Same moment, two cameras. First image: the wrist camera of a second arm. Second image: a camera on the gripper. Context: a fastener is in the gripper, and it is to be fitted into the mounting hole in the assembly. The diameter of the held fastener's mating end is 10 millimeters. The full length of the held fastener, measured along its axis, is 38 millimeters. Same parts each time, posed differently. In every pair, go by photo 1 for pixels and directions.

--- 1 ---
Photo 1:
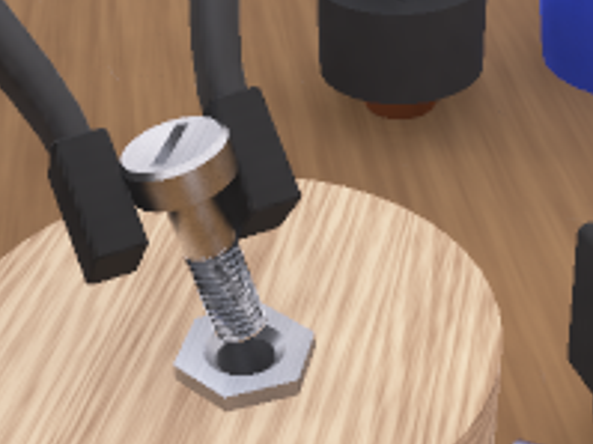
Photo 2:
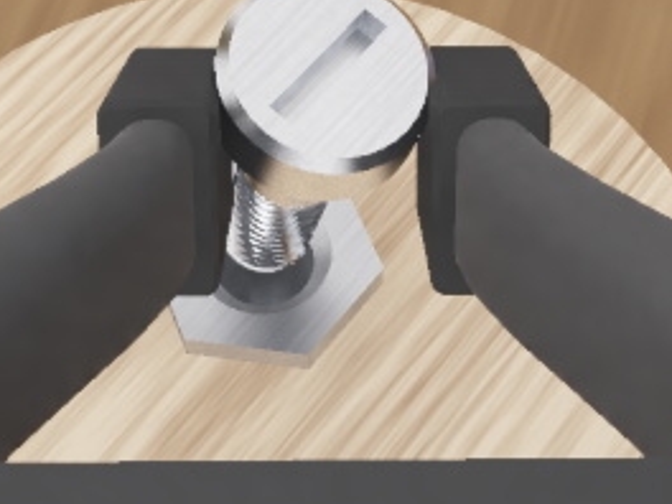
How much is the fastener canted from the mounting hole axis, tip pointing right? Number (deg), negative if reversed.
13
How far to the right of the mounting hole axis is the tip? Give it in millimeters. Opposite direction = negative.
-0.3
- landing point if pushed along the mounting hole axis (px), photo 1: [243, 348]
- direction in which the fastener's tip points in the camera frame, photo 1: [0.28, 0.76, 0.58]

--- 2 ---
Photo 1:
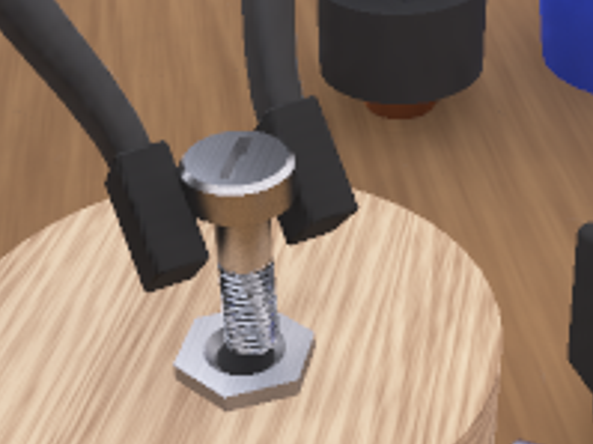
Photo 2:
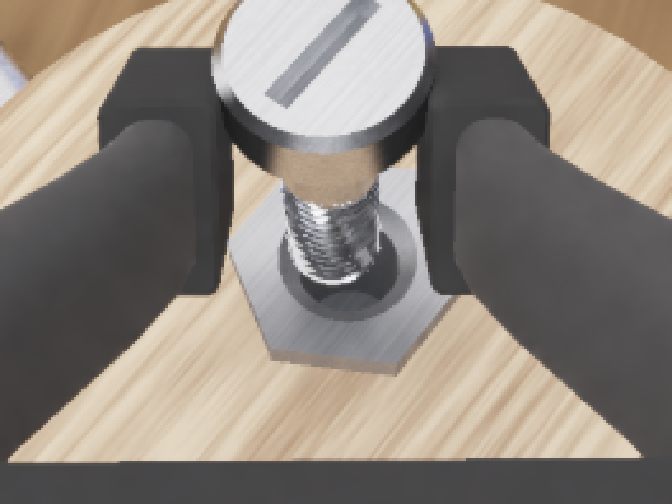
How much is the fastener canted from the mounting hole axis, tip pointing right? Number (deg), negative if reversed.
0
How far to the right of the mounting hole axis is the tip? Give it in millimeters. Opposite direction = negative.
1.6
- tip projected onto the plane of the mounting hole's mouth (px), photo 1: [253, 347]
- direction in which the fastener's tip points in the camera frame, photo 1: [0.06, 0.76, 0.65]

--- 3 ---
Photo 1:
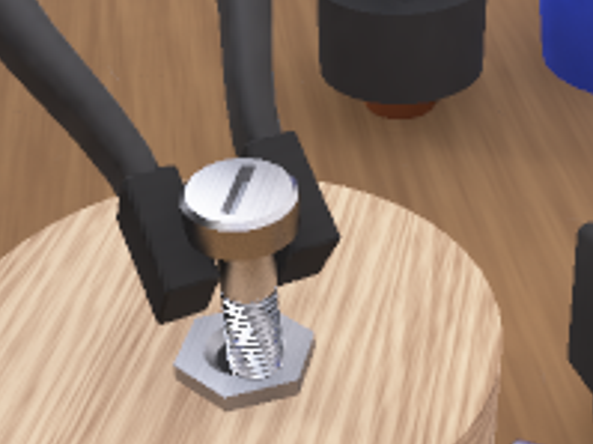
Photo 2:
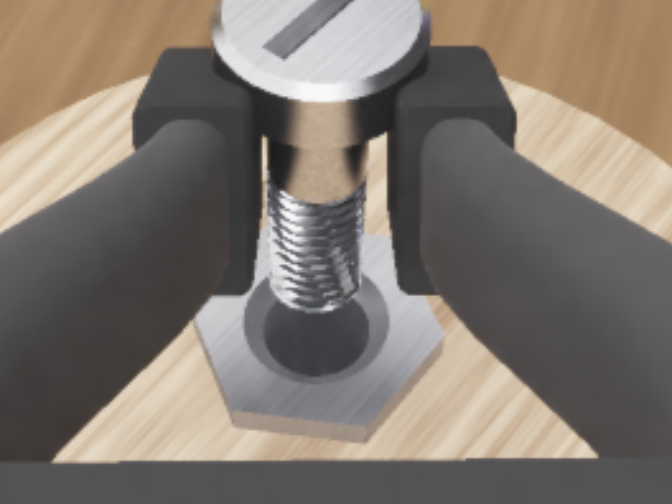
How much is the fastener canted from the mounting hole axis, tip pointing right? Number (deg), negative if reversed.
0
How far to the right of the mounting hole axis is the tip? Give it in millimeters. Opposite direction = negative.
1.9
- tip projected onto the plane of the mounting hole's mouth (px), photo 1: [256, 363]
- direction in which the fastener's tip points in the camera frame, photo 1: [0.06, 0.73, 0.69]
